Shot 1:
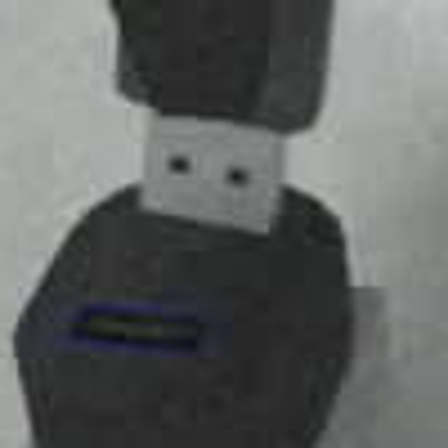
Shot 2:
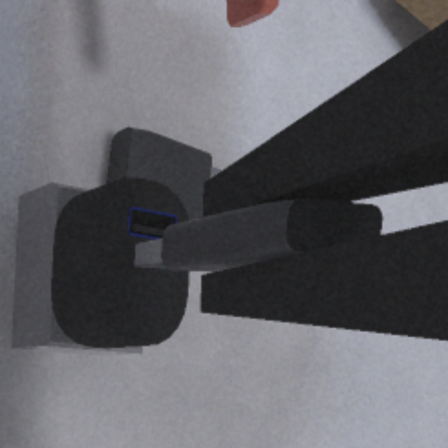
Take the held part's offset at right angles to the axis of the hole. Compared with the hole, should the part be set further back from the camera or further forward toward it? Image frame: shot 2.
Further back
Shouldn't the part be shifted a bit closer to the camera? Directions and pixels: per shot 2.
No
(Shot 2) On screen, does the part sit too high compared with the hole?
No
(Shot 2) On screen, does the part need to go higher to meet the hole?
Yes
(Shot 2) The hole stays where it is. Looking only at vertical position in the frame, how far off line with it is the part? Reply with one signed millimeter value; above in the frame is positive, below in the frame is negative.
-6.5 mm
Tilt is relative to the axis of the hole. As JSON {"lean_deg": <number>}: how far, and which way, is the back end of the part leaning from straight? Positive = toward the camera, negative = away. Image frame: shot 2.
{"lean_deg": 10}
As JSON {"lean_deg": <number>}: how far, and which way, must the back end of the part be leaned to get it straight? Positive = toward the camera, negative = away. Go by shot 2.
{"lean_deg": -10}
